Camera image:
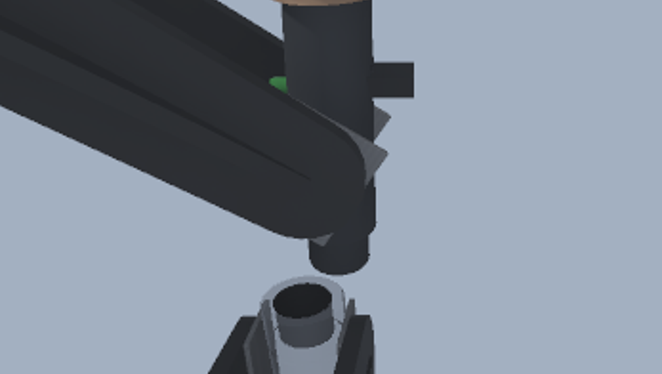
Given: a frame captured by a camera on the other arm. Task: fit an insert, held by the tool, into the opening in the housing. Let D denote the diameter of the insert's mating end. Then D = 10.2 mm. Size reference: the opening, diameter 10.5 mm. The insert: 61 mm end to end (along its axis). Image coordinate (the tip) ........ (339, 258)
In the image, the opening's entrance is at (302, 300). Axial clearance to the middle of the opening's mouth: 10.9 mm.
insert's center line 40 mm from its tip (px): (327, 32)
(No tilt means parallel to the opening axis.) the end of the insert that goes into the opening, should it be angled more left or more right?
right
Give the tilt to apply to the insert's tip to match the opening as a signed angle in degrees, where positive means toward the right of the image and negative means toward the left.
+2°
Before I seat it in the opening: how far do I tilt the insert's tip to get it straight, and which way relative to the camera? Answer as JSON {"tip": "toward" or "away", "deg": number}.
{"tip": "toward", "deg": 3}
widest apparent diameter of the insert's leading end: 57 px
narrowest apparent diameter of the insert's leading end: 33 px
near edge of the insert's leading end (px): (342, 275)
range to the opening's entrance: 14.6 cm
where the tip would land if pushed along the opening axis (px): (345, 310)
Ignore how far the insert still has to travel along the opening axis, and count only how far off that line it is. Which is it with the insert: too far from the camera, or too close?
Too close to the camera, 5 mm.
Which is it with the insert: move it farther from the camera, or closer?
Move it farther from the camera, 5 mm.
